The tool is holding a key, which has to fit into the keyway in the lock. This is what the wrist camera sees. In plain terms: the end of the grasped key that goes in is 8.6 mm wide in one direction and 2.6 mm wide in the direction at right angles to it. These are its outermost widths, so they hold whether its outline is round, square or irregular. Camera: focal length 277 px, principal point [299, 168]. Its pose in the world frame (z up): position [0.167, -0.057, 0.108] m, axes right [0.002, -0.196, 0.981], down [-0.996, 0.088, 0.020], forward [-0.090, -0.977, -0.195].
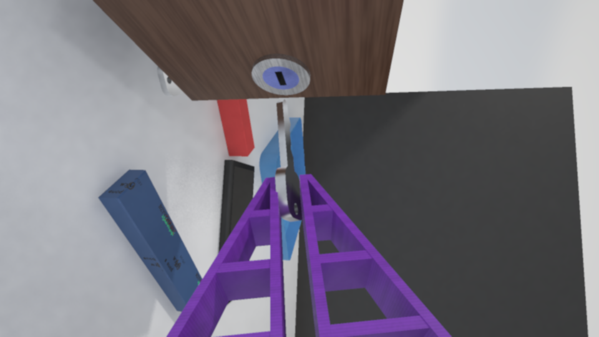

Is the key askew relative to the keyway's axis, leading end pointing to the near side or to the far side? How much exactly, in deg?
2° to the far side
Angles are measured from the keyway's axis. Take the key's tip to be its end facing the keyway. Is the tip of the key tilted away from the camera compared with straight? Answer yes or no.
yes
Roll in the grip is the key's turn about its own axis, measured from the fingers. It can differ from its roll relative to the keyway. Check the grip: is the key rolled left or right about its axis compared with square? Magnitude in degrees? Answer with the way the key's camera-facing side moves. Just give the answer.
18° left
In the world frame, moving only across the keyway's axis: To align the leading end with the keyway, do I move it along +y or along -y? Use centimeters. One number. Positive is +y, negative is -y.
0.48
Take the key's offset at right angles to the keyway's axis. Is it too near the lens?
No
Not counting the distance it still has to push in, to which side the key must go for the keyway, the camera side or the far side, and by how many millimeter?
To the camera side, 4.9 mm.
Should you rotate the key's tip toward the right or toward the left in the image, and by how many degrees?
Toward the right, 9°
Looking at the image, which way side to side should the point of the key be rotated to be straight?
Right
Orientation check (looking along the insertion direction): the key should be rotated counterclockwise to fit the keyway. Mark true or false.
False
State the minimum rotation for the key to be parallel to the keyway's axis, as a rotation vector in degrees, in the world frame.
[-4, -9, -1]
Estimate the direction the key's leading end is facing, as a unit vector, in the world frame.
[0.91, -0.38, -0.17]
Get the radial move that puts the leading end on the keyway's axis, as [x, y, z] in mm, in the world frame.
[2.1, 4.8, -0.2]
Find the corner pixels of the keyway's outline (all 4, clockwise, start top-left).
[274, 71], [281, 71], [286, 85], [280, 85]
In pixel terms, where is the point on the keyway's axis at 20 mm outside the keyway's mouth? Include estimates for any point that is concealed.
[275, 123]
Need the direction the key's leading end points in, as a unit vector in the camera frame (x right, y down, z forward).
[-0.09, -0.94, 0.33]
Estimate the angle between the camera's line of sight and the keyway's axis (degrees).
55
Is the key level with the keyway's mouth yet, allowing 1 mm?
No
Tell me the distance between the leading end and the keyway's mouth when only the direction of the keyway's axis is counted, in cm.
0.71
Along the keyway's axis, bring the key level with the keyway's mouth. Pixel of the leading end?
[284, 86]
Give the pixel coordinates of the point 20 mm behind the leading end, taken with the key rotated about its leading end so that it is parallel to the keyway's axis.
[277, 146]
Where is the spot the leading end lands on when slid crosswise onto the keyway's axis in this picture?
[279, 94]
